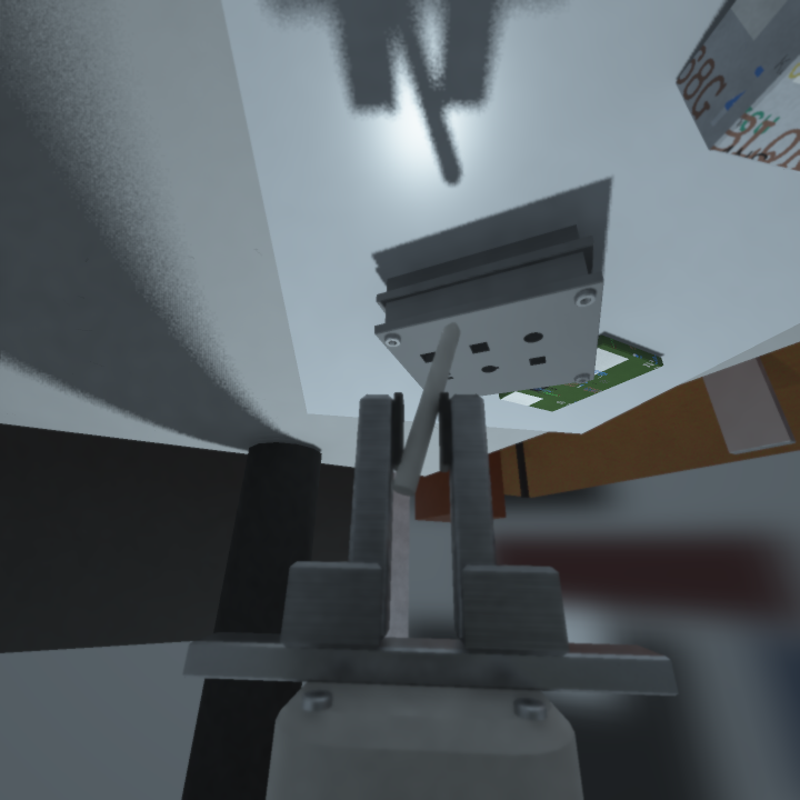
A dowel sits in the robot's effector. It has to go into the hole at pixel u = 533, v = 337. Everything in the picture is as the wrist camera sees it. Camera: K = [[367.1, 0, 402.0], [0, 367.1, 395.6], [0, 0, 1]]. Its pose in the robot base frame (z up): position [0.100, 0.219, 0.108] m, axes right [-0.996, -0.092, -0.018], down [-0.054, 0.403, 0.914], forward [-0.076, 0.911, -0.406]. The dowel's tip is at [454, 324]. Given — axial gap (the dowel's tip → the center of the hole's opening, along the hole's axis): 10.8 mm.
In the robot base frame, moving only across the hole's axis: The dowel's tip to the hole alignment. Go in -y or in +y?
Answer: +y

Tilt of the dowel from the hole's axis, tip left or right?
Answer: Right

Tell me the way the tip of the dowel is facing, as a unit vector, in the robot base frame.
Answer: [-0.28, 0.16, -0.95]

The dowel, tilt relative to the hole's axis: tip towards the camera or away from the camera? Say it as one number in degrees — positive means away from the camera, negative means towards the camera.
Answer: 15

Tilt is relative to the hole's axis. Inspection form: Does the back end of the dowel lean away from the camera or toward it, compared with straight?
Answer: The back end leans 15° toward the camera.

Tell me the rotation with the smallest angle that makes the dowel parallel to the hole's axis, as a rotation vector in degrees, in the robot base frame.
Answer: [-9, -16, 0]

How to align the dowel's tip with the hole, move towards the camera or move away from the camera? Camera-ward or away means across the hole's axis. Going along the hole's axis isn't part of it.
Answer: Away

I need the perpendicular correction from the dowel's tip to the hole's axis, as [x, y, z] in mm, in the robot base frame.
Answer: [-36.2, 20.1, 0.0]
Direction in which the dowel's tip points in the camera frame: [0.28, -0.78, 0.55]
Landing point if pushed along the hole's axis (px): [452, 297]
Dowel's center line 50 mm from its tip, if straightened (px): [461, 482]
